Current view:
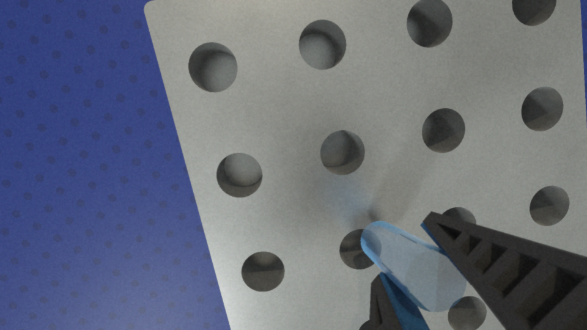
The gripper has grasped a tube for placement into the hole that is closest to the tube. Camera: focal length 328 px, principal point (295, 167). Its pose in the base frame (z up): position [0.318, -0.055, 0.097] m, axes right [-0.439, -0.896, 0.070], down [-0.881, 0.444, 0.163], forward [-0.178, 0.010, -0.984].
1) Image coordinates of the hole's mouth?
(360, 249)

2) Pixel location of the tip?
(379, 239)

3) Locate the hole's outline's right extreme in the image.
(381, 248)

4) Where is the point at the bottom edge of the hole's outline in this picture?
(359, 269)

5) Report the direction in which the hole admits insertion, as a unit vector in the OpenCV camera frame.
[-0.07, -0.16, 0.98]

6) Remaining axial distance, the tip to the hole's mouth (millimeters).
6.8 mm

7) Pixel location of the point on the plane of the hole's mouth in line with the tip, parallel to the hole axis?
(372, 232)

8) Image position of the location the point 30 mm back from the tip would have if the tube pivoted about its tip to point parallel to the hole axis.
(422, 291)

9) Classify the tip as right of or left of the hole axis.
Right

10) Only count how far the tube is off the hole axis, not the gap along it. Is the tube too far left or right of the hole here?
right

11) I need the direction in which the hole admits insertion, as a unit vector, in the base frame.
[0.00, 0.00, -1.00]

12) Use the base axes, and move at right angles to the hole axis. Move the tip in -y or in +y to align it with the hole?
+y

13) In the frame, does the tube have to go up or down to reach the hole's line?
It has to go down in the frame.

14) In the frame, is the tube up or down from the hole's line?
It's up from the line in the frame.

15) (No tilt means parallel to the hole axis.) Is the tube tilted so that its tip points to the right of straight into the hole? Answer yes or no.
yes

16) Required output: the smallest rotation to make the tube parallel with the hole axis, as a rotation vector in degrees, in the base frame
[-2, -10, 0]

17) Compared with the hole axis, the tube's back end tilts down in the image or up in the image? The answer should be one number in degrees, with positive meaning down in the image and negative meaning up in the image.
-10.4

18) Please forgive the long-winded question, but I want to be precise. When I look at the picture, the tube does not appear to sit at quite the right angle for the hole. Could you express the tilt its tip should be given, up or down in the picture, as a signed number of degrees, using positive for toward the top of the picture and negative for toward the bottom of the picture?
+10.4°
